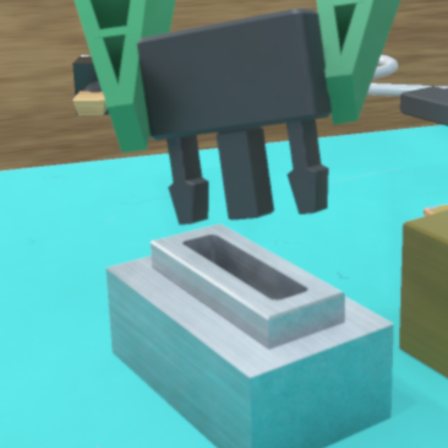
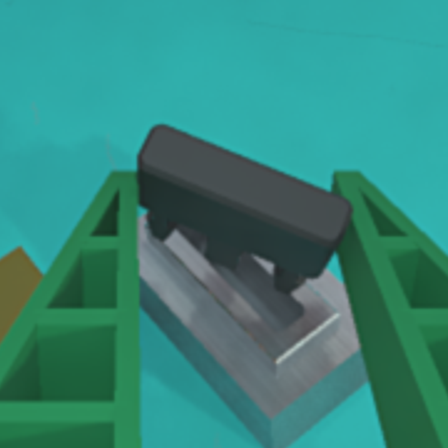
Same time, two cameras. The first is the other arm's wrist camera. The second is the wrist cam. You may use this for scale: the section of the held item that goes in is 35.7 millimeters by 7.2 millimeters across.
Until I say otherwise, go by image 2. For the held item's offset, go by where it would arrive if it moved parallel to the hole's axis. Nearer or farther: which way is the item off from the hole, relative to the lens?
Nearer

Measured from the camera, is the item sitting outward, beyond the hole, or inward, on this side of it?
Inward

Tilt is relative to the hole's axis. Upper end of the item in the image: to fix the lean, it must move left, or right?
left

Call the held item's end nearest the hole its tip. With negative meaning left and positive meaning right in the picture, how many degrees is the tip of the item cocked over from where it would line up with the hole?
-7°

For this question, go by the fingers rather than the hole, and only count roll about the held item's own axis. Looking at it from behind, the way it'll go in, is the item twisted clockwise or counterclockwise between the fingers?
clockwise

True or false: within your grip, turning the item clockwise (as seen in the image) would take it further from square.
True

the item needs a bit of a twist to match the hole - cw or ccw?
cw

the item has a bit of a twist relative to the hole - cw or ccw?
ccw

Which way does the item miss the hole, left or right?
left

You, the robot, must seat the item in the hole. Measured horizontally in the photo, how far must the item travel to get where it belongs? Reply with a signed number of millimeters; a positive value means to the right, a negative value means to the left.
+2.3 mm

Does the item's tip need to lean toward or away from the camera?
It needs to lean toward the camera.

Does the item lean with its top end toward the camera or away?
toward
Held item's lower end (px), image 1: [251, 217]
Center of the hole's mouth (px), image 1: [241, 264]
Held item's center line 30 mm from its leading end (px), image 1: [231, 71]
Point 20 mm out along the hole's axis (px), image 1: [239, 172]
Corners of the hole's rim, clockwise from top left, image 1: [179, 242], [213, 233], [311, 290], [274, 302]
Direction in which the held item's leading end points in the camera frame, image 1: [0.13, 0.99, 0.06]
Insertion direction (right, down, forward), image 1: [-0.01, 0.95, 0.31]
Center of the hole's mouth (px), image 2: [237, 266]
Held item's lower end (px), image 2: [225, 250]
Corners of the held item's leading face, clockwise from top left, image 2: [163, 207], [301, 266], [289, 296], [150, 236]
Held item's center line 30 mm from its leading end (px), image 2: [238, 201]
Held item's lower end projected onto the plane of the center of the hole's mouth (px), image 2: [228, 274]
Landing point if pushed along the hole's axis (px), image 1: [252, 260]

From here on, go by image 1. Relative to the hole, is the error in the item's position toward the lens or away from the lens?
Away from the lens

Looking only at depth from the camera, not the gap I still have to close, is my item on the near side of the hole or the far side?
It's on the far side.

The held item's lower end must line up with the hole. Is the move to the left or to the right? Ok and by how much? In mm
Left, 2.3 mm
